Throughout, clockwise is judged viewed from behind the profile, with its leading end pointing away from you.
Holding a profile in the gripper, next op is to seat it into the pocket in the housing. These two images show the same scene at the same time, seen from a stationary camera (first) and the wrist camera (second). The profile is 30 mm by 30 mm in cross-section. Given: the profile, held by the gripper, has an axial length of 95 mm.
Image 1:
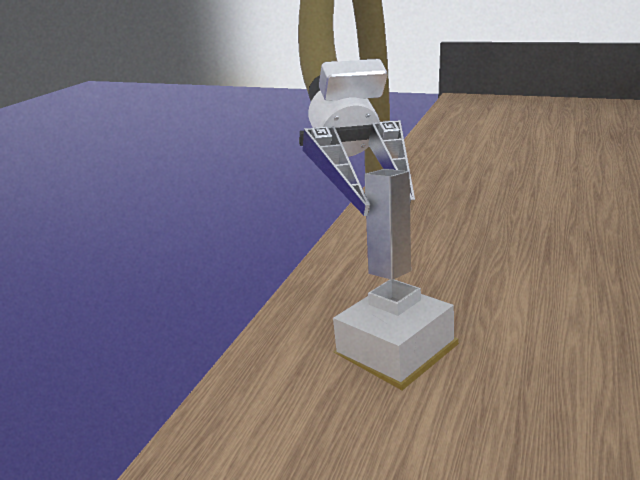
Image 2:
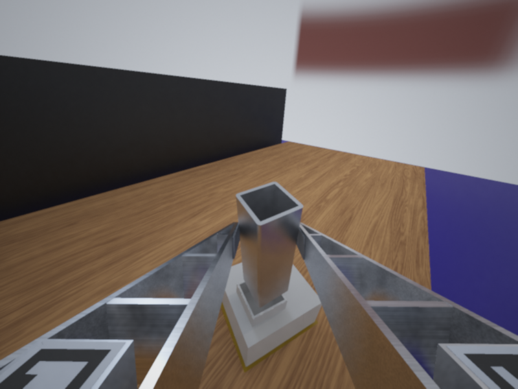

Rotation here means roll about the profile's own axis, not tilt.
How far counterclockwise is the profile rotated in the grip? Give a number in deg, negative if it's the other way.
30

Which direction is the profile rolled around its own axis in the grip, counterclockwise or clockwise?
counterclockwise
